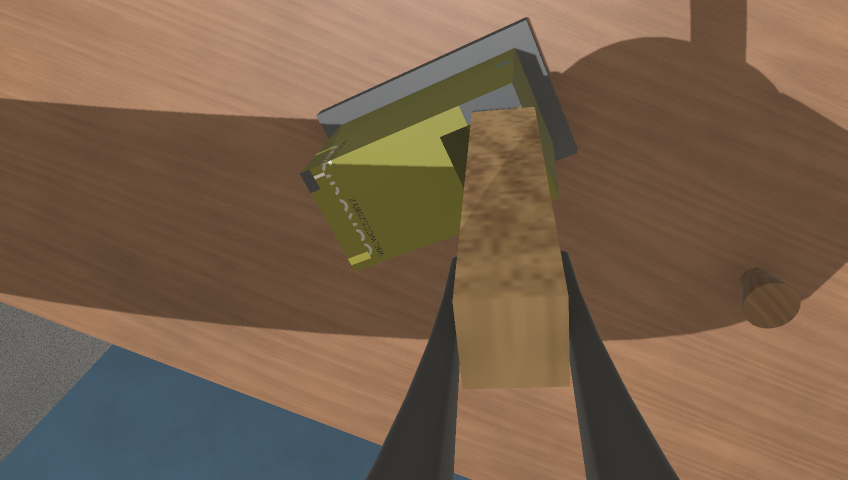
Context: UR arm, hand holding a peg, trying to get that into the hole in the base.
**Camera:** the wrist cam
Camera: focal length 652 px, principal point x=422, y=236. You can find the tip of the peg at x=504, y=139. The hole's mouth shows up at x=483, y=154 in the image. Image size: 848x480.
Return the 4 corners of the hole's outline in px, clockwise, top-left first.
x=439, y=137, x=501, y=111, x=526, y=170, x=466, y=193
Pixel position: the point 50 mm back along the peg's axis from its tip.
x=507, y=208
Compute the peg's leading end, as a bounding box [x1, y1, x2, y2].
[471, 106, 536, 169]
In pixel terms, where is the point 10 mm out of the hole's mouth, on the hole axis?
x=481, y=164
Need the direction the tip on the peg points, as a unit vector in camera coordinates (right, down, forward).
[0.10, -0.47, 0.88]
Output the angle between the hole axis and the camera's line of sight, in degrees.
20 deg
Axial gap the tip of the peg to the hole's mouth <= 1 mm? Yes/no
Yes
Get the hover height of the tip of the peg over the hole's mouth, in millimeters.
0.8 mm
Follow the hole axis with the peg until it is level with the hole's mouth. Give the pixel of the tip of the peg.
x=504, y=138
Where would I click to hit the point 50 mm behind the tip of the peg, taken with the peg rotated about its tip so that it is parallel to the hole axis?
x=499, y=202
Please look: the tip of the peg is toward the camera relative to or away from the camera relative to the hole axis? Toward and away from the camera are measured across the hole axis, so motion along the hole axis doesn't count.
Toward
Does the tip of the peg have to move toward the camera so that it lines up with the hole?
No
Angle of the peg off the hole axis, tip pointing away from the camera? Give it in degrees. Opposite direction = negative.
-1
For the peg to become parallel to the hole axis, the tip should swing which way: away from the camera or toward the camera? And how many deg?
Away, 1 deg
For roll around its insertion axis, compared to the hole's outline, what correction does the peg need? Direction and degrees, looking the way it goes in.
Counterclockwise 19°
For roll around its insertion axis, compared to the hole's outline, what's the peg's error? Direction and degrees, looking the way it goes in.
Clockwise 19°
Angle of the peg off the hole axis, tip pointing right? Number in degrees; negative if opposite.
-3
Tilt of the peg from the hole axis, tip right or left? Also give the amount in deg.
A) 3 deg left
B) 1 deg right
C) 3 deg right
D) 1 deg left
A
